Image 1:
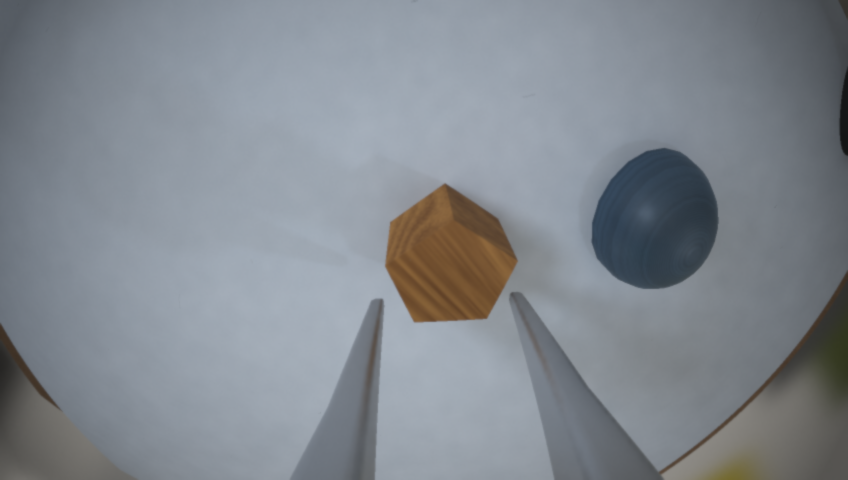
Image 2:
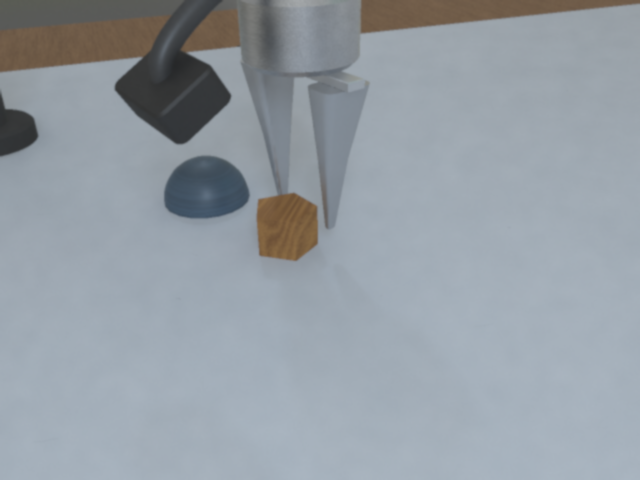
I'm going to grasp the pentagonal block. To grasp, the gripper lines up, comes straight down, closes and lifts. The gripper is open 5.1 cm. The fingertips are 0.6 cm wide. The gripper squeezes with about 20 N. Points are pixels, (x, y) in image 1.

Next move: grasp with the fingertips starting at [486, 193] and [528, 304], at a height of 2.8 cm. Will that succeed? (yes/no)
no
